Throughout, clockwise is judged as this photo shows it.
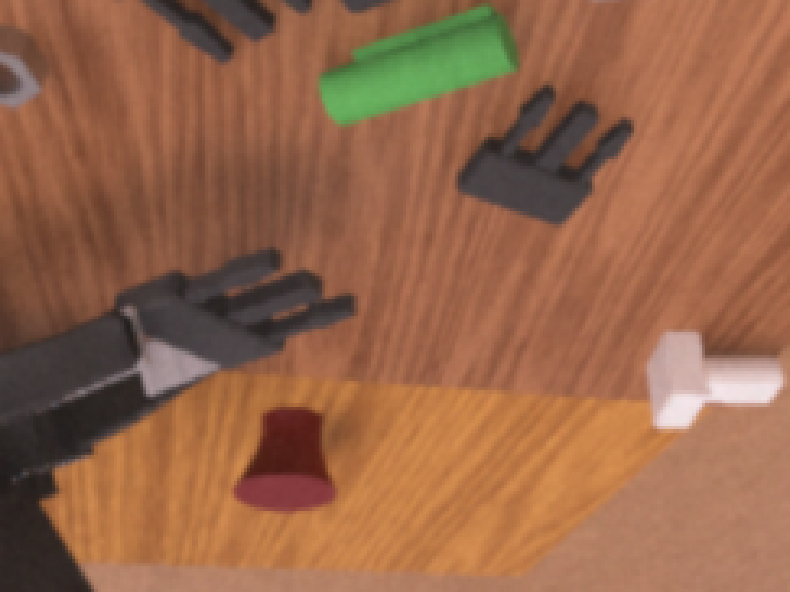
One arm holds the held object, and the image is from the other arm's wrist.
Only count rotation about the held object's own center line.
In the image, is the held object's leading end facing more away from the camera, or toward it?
Toward
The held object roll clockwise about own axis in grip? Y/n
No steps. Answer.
Yes
